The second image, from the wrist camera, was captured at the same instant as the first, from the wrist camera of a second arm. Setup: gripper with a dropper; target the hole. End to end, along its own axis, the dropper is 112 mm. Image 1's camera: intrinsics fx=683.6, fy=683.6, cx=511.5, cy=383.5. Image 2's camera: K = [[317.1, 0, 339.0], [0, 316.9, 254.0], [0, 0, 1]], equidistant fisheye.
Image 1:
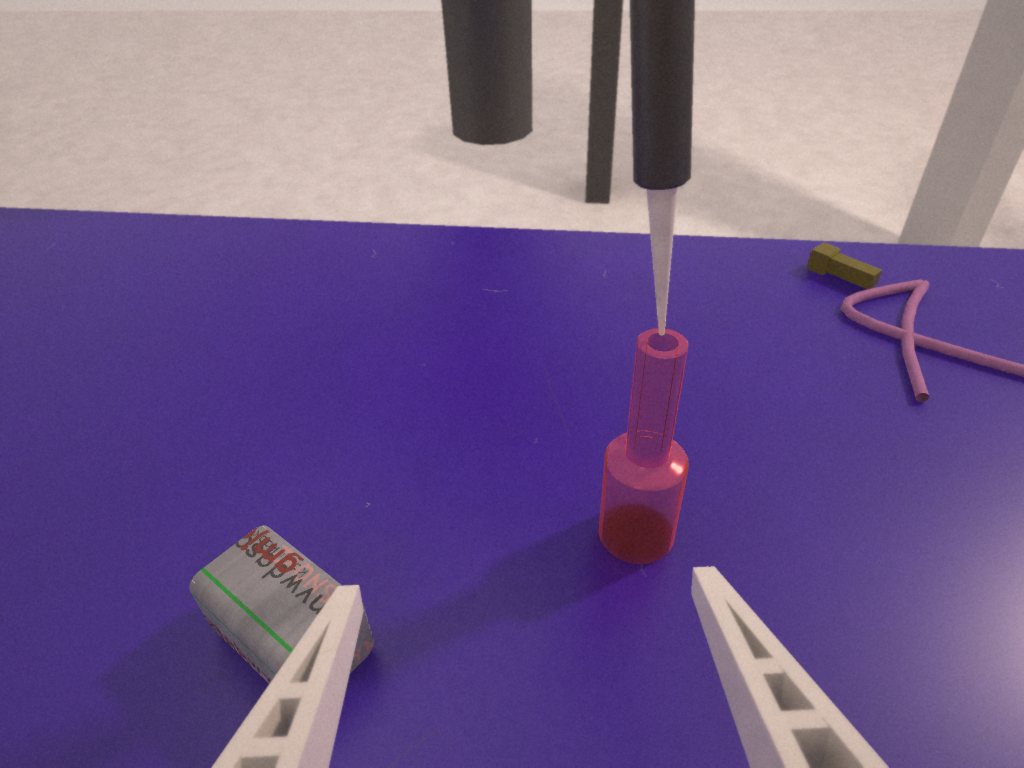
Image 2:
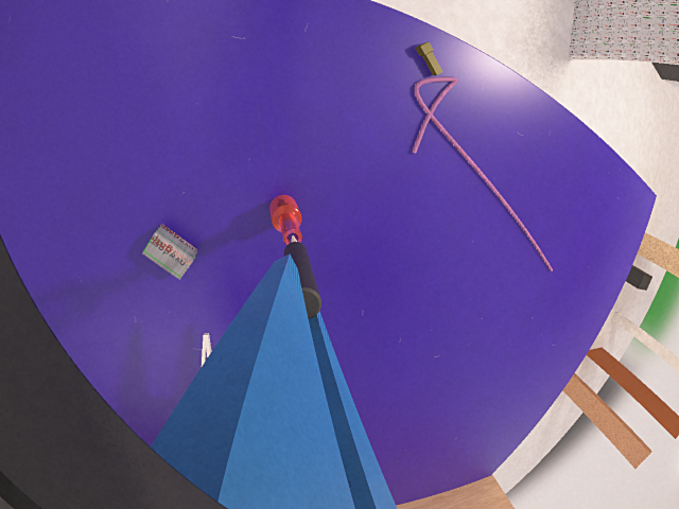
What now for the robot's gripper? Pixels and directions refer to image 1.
Tilt the dropper's rear end 7 degrees right and 6 degrees towards the camera, pivoting on its tip. Move the dropper 0.5 mm right and 1.7 mm towards the camera. Then push it straight in.
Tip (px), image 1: (661, 334)
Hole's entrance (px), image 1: (662, 342)
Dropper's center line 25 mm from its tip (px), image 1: (661, 244)
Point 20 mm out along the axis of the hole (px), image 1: (671, 276)
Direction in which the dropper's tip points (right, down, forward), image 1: [0.12, 0.84, 0.53]
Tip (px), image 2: (293, 236)
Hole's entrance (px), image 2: (292, 238)
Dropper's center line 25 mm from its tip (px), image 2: (294, 245)
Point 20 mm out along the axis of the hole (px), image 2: (296, 249)
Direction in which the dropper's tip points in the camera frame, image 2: [-0.17, -0.28, 0.94]
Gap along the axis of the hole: 1.3 mm
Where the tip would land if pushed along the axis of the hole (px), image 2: (292, 235)
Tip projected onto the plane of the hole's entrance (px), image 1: (661, 338)
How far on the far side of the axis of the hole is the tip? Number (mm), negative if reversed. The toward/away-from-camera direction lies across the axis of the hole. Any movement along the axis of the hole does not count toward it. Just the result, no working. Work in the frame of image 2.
-1.7
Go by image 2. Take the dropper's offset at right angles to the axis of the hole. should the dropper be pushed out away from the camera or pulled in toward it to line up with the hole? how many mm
pushed out away from the camera, 1.7 mm
